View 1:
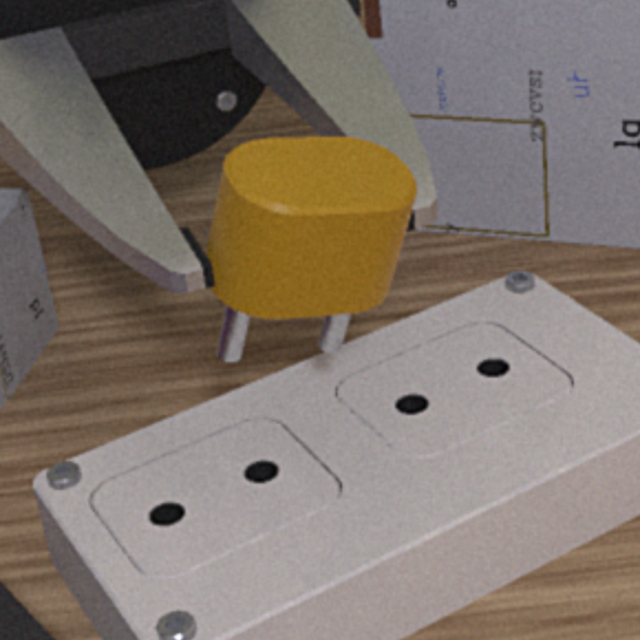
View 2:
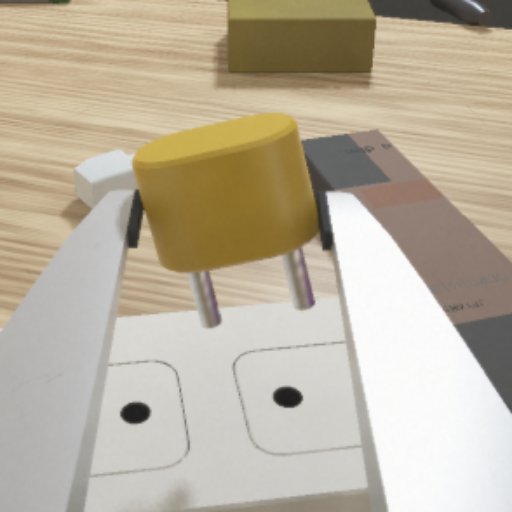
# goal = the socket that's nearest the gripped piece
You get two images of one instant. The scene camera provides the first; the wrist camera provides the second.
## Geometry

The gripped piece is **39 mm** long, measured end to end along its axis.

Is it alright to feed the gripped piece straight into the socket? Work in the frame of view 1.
Not yet. Tilt the gripped piece's back end 16° left and 8° away from the camera, pivoting on its lower end. Turn it 10° counterclockwise, as seen from its back end. Shift the gripped piece 15.1 mm left and 6.7 mm toward the camera. Then guide it straight in.
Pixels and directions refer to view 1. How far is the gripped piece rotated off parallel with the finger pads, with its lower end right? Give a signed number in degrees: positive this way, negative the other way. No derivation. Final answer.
-14
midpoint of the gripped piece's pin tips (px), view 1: (279,351)
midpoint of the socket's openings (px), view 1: (214,492)
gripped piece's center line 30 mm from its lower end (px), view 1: (312,213)
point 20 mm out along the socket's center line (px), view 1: (198,401)
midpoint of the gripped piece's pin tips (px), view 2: (258,316)
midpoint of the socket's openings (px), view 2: (330,392)
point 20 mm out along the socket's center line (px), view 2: (336,319)
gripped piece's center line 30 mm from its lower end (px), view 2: (222,178)
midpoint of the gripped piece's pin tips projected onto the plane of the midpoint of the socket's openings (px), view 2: (256,401)
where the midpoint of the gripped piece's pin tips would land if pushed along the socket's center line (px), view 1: (293,455)
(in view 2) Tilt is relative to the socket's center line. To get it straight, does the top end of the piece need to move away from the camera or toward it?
Toward
